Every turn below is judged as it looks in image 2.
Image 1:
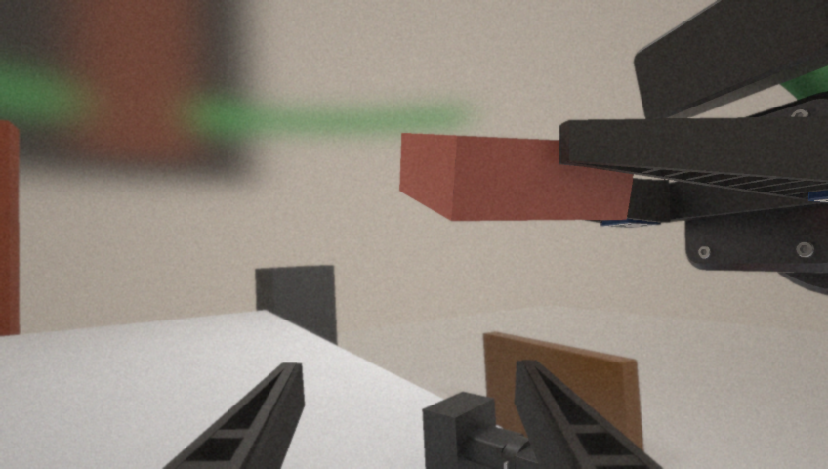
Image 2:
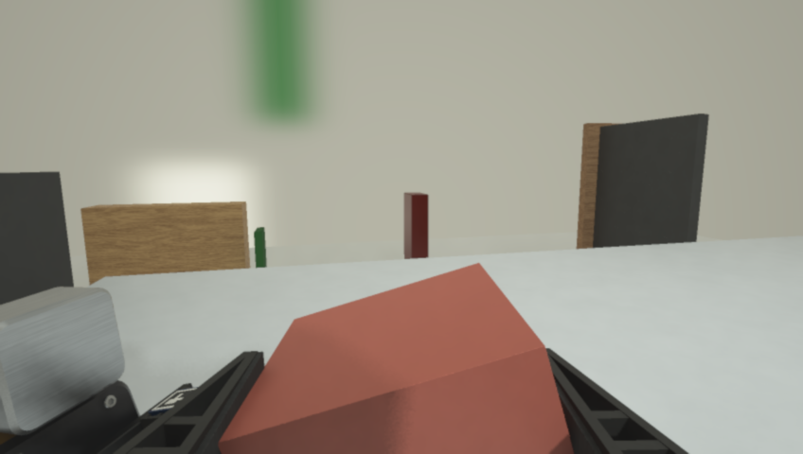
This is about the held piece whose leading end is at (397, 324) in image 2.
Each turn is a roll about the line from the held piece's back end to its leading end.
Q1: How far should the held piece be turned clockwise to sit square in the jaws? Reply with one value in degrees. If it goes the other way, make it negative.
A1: 17.1
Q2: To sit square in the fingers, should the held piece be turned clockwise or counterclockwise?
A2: clockwise
